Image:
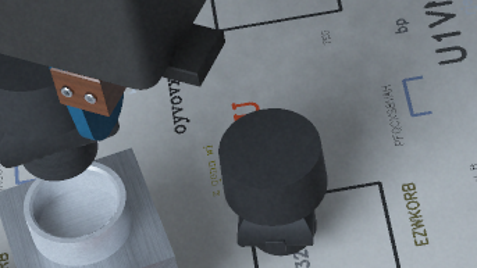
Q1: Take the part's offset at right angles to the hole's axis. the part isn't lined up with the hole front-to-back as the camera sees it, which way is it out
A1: back, away from the camera
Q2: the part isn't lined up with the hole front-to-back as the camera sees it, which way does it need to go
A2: forward, toward the camera
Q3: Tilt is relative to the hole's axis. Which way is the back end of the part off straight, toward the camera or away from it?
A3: Away from the camera, by 2°.
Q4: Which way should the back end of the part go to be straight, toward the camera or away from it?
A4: Toward the camera, by 2°.
